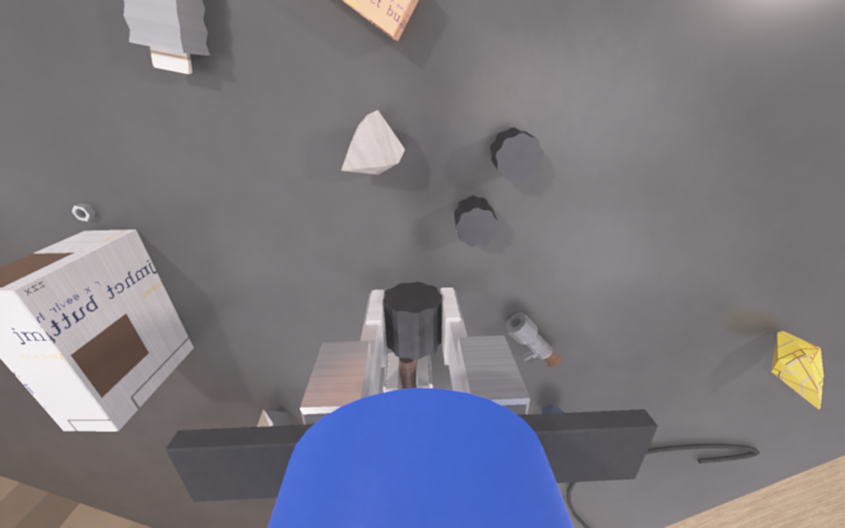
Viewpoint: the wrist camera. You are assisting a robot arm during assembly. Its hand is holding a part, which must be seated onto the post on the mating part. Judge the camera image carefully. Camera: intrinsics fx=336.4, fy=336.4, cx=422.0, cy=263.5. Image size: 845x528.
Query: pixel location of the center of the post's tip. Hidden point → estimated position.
(407, 357)
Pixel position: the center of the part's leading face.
(413, 341)
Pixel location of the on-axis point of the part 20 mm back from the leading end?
(412, 302)
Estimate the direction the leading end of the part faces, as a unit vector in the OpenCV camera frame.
[0.01, 0.90, 0.44]
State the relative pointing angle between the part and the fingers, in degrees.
90.0°
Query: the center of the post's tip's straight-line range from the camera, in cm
16.0 cm
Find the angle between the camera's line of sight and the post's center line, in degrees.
48.4°
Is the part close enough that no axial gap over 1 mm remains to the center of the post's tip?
no
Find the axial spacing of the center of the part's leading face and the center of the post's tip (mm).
9.5 mm
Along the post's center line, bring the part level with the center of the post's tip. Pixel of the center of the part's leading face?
(415, 357)
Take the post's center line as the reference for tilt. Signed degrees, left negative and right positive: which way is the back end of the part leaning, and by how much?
+2.4°
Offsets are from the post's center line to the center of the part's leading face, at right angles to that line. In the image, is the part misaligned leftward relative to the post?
No
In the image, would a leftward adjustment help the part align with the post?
Yes
